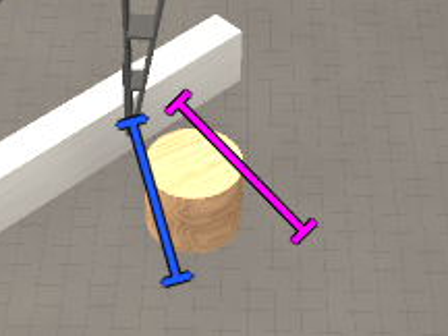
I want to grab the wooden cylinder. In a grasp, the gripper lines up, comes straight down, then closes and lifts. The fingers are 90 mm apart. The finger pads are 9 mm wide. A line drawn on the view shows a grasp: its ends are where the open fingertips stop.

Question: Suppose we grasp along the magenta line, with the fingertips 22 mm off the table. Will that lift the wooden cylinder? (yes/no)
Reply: no
